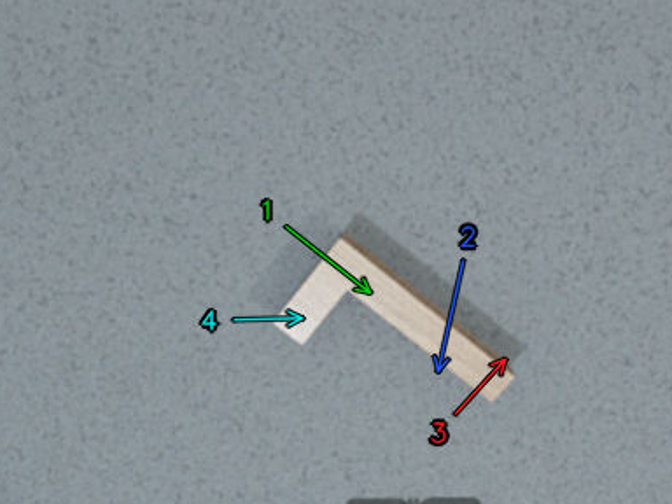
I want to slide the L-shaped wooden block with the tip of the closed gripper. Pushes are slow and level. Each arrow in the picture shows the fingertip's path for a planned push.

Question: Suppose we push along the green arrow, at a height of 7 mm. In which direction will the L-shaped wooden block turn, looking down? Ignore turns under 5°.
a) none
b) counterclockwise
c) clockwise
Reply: a
